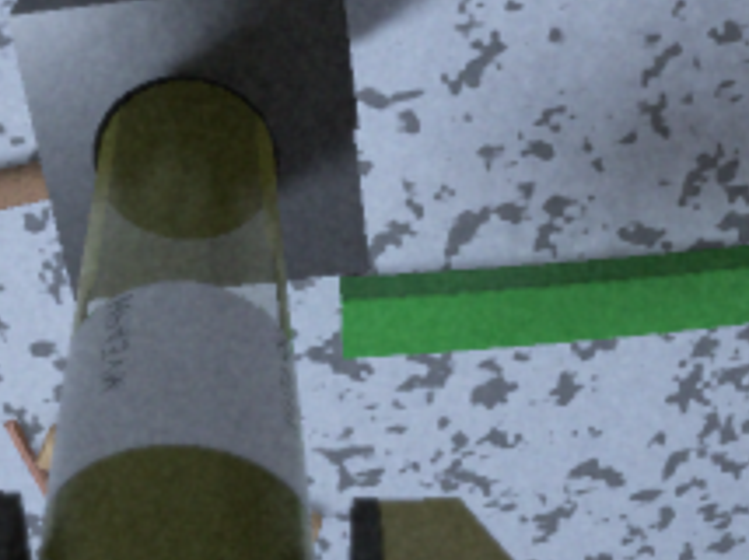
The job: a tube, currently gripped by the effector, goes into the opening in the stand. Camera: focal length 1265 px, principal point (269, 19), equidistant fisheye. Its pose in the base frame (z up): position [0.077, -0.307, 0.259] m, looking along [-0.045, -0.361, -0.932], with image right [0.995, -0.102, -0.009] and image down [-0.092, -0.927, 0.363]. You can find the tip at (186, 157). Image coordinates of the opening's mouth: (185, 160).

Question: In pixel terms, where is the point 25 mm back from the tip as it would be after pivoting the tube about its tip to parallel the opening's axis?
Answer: (174, 246)
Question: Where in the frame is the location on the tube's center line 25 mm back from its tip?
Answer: (184, 246)
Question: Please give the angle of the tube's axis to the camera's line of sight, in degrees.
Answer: 27
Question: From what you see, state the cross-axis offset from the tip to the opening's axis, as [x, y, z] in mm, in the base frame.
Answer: [-0.4, -0.8, 0.0]
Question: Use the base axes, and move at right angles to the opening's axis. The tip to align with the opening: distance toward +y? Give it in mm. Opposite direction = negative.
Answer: -0.8
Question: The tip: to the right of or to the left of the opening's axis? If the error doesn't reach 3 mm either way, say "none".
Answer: none
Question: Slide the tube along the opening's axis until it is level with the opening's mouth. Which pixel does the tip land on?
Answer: (187, 155)
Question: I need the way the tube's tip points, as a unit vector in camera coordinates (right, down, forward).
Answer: [-0.04, -0.36, 0.93]
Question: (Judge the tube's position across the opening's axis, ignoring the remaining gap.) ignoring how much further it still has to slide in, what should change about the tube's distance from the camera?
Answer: make it farther
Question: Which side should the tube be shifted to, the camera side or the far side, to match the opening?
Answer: The far side, 0.9 mm.
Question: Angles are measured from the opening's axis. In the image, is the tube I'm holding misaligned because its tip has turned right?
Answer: No
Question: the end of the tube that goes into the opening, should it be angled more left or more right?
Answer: right
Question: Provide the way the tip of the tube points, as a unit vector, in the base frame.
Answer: [-0.05, 0.00, -1.00]
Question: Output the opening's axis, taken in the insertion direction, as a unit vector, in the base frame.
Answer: [0.00, 0.00, -1.00]
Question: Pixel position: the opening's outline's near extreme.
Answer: (197, 76)
